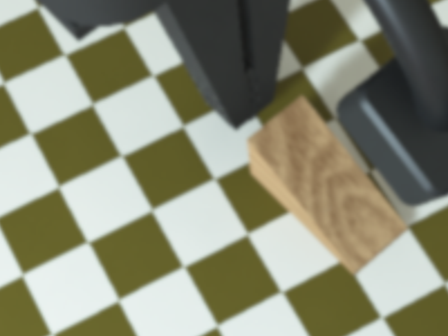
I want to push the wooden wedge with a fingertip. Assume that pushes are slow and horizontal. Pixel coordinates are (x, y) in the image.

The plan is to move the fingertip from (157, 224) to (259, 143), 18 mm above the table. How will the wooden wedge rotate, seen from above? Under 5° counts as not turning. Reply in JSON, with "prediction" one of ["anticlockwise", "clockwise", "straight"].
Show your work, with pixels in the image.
In the image, it goes mostly right.
The center of mass is at (314, 176). Projected to the push's height, it's at (313, 165).
The push's line passes above the center of mass.
Pushing right, above the center of mass, turns it clockwise.
Answer: {"prediction": "clockwise"}
